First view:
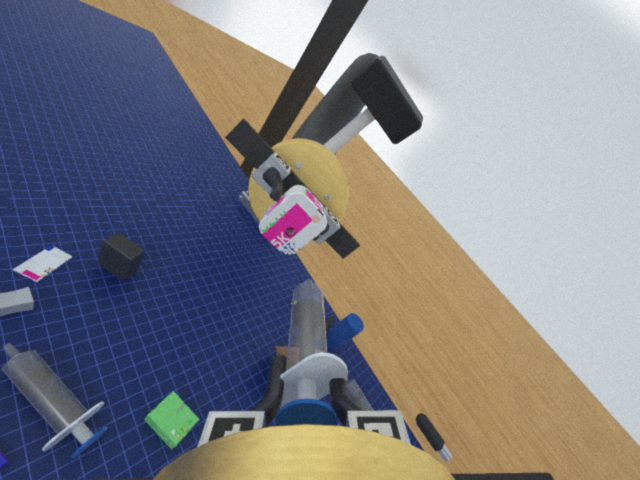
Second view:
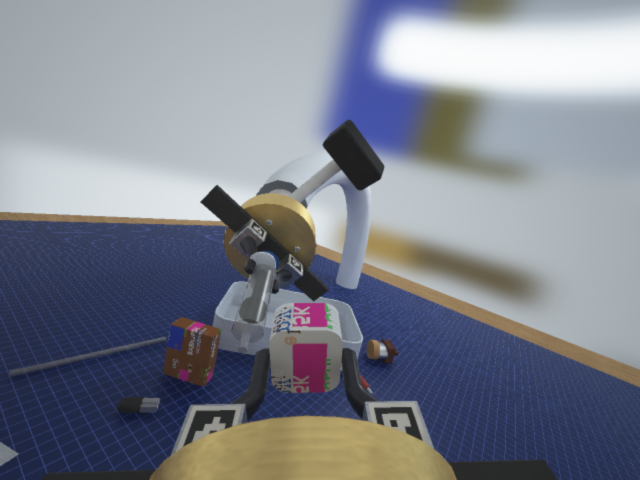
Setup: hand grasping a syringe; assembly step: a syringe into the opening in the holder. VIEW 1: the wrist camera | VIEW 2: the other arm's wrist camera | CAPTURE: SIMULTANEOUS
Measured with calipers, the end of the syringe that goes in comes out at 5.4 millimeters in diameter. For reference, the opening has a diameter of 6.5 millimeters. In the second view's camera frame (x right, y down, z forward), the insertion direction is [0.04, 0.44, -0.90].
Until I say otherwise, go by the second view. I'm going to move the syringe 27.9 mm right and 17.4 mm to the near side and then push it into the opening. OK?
Yes. It's already straight, so go ahead.
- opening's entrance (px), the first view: (290, 232)
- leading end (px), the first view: (308, 281)
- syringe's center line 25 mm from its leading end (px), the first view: (308, 307)
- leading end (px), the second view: (242, 350)
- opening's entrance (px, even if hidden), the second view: (301, 339)
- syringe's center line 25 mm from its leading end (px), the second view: (251, 316)
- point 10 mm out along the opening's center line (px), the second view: (302, 324)
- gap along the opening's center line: 6.0 mm
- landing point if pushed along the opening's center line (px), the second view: (240, 359)
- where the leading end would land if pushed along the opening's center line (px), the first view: (308, 276)
